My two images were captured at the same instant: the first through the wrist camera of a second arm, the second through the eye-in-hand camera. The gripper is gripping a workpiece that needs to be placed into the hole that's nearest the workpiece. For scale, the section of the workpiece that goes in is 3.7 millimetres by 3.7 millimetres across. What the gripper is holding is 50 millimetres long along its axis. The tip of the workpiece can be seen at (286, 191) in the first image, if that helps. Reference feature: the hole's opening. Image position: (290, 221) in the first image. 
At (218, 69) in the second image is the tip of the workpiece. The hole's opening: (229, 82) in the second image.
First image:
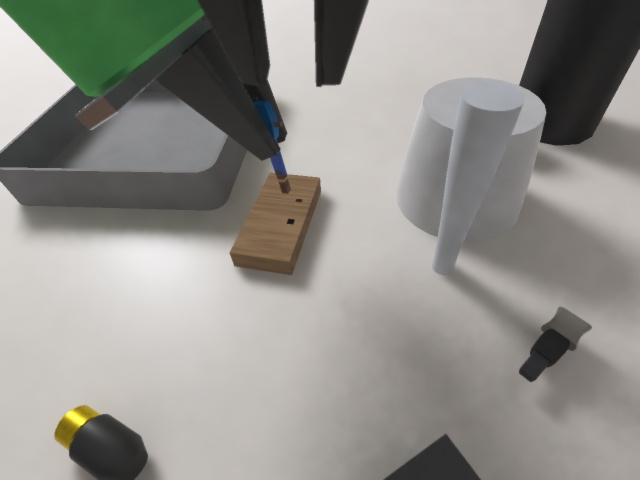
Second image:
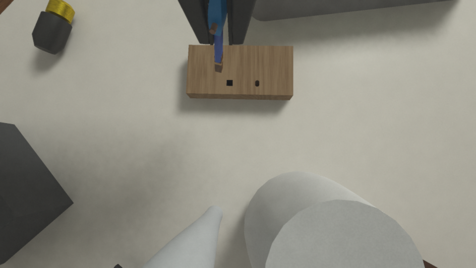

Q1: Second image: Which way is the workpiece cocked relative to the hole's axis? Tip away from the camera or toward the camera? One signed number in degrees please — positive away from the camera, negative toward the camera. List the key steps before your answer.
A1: If it were straight, the workpiece would be seen about 24° from end-on
It's seen about 33° from end-on
Its top leans 33 - 24 = 9° away from the camera, so its tip points toward the camera
So: -9
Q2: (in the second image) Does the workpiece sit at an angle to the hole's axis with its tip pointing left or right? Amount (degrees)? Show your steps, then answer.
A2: Tip at (218, 69)
30 mm back along its center line: (218, 30)
If it were straight, that would be at (210, 41)
The difference has a component of 9.7 px right
At about 2.28 px/mm, that's 9.7 / 2.28 = 4.3 mm
Its top leans asin(4.3 / 30) = 8° that way, so its tip points left
So: 8° left
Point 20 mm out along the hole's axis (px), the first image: (286, 196)
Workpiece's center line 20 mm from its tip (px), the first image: (276, 159)
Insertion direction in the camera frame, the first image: [0.06, 0.67, 0.74]
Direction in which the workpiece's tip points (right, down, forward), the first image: [0.20, 0.75, 0.63]
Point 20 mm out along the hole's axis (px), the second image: (227, 71)
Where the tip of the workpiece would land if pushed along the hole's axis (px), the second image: (223, 85)
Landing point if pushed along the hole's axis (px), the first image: (292, 226)
